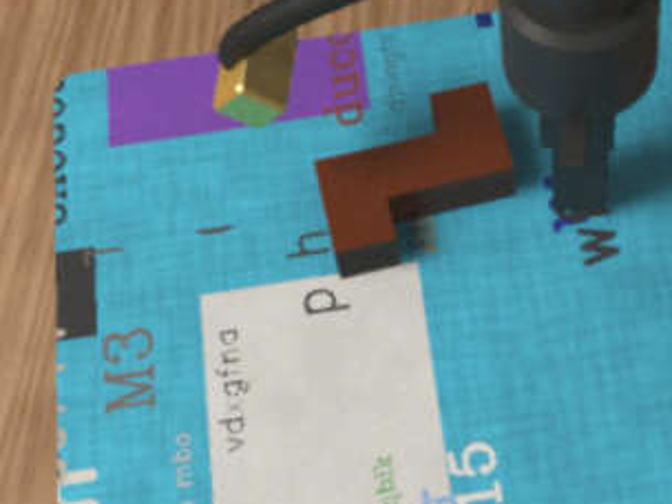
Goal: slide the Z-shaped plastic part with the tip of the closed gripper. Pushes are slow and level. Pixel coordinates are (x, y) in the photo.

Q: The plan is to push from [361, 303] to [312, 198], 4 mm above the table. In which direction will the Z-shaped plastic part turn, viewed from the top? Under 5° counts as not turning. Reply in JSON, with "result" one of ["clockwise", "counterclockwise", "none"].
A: {"result": "clockwise"}
